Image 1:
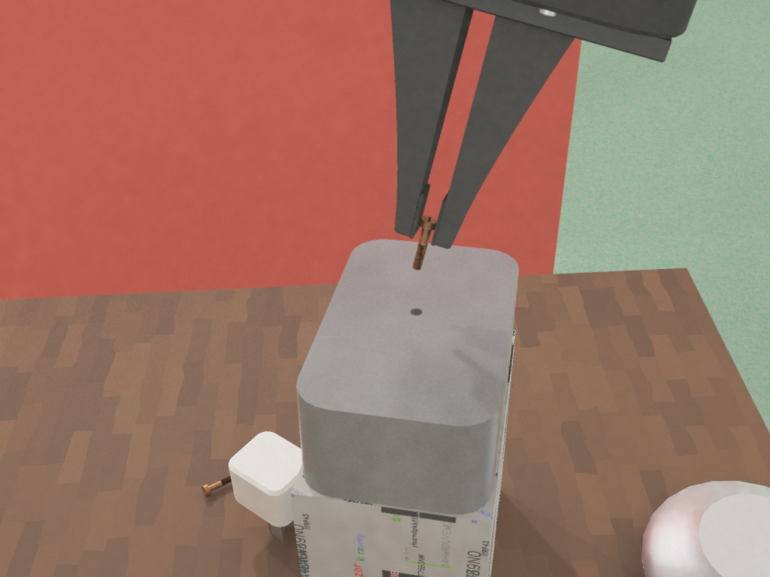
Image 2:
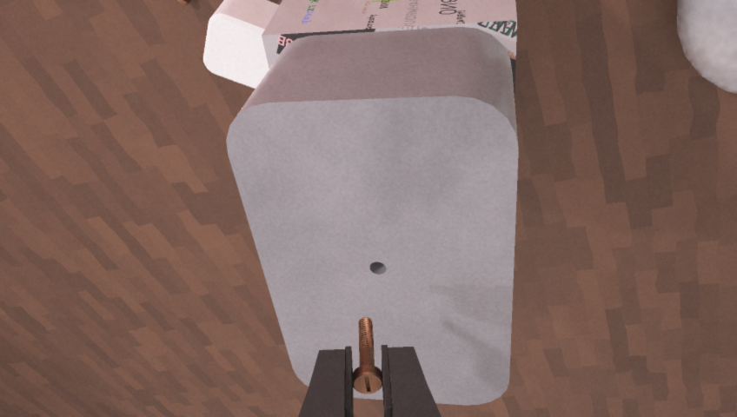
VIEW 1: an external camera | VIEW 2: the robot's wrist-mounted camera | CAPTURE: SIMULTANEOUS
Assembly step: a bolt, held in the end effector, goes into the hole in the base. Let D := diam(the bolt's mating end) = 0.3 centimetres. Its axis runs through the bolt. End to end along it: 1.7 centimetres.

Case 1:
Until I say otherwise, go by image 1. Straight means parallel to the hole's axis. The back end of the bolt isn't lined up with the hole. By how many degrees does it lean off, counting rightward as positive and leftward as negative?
+12°
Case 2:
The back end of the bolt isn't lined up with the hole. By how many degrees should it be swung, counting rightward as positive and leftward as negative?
-12°
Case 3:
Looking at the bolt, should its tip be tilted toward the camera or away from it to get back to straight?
away
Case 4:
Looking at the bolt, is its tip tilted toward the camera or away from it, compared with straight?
toward
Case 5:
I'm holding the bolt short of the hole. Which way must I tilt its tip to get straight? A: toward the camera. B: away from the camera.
B
